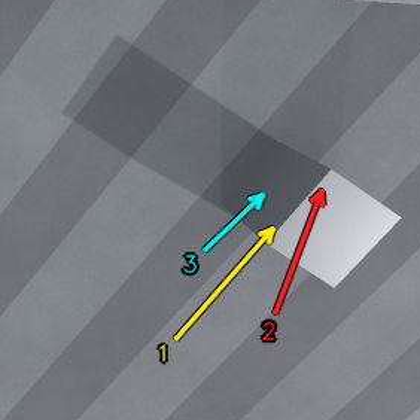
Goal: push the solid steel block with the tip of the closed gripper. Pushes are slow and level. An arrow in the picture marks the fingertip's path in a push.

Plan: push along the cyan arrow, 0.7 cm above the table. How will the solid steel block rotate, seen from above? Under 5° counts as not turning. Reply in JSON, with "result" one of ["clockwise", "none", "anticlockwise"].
{"result": "clockwise"}
